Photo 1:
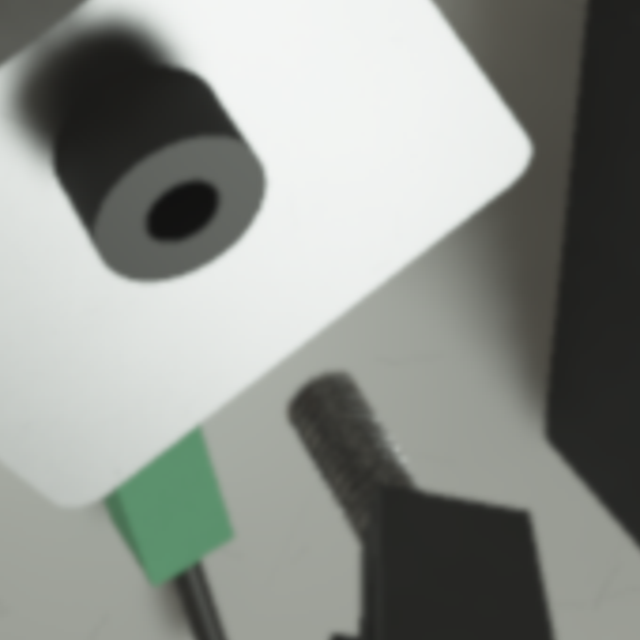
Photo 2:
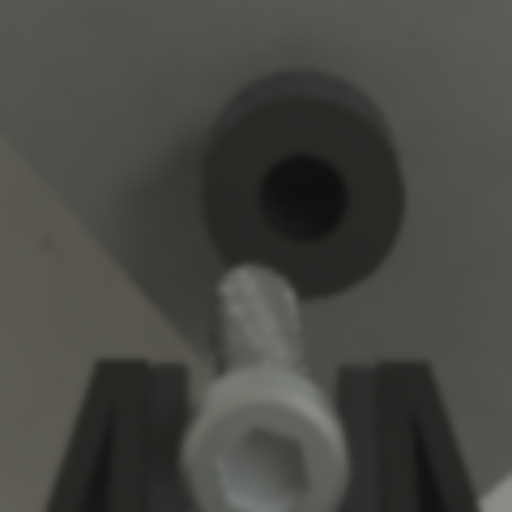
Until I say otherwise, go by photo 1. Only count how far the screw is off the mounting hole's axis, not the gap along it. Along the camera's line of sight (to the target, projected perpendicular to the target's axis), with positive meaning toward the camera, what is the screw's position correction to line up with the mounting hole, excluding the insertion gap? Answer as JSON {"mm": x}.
{"mm": -4}
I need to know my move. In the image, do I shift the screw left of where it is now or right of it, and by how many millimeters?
Left of it, 2 mm
